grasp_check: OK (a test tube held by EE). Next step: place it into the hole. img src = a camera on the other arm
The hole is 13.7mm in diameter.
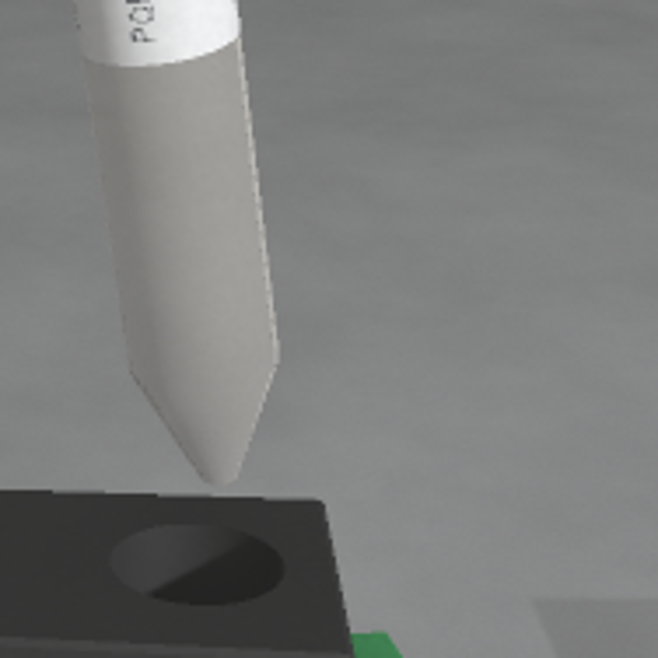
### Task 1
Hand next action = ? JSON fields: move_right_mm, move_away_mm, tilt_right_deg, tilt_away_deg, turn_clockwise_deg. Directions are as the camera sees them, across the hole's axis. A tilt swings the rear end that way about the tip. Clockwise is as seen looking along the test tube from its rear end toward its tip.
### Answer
{"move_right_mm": -1.9, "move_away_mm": -15.8, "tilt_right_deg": 6, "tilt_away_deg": 8, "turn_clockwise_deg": 0}

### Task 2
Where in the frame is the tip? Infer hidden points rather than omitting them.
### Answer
x=218, y=474

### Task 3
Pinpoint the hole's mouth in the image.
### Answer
x=196, y=562

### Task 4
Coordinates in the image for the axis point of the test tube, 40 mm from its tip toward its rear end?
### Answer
x=161, y=52

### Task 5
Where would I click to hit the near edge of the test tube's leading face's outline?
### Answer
x=219, y=485

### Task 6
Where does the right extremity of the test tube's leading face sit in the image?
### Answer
x=237, y=473

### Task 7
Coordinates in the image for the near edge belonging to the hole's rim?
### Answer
x=196, y=605

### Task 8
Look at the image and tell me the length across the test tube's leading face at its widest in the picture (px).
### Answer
37 px

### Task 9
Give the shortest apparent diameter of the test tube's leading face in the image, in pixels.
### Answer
20 px

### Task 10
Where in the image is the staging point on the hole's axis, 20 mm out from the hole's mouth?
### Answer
x=193, y=325

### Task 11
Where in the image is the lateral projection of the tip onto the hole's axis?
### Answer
x=196, y=557

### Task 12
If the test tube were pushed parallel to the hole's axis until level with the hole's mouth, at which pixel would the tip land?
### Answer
x=218, y=479
